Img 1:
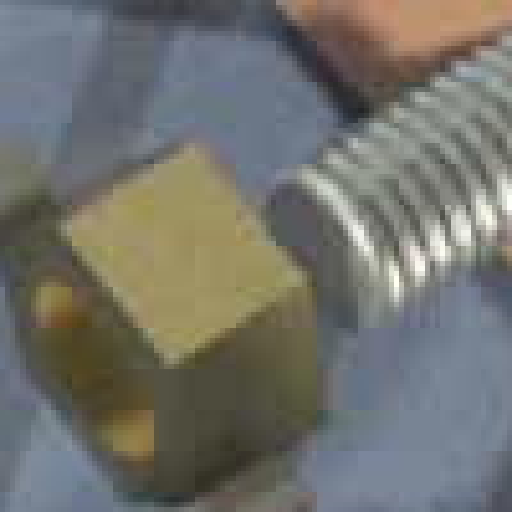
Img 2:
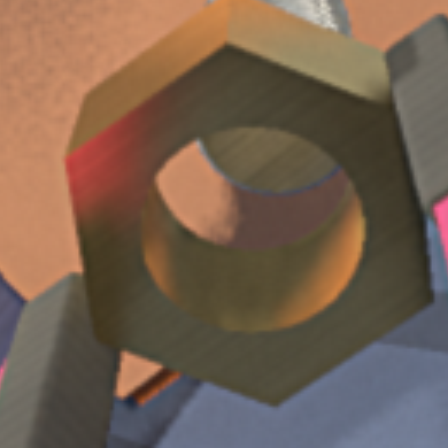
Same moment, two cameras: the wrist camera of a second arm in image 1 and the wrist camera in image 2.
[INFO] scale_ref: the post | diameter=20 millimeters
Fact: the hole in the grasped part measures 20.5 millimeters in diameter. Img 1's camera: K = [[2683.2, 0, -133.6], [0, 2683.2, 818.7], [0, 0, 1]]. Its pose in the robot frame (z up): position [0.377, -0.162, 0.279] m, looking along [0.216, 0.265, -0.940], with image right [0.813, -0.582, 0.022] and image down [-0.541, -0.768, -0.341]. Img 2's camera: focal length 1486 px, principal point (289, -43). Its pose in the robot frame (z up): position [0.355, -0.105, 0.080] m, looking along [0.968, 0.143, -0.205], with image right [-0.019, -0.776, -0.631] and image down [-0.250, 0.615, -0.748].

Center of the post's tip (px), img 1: (319, 257)
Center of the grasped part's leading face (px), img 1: (224, 289)
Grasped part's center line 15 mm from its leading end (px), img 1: (109, 361)
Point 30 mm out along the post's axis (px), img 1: (93, 402)
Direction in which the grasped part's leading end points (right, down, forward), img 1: [0.82, -0.54, 0.20]
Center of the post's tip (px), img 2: (277, 116)
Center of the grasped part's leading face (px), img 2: (253, 158)
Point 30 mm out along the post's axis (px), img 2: (280, 232)
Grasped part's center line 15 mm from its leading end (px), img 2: (252, 222)
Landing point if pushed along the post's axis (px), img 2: (253, 119)
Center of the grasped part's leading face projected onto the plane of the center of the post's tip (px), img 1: (308, 235)
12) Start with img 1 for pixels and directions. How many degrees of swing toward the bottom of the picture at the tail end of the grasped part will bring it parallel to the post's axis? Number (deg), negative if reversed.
0.3
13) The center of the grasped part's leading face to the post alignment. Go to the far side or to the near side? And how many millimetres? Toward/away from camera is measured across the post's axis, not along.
0 mm
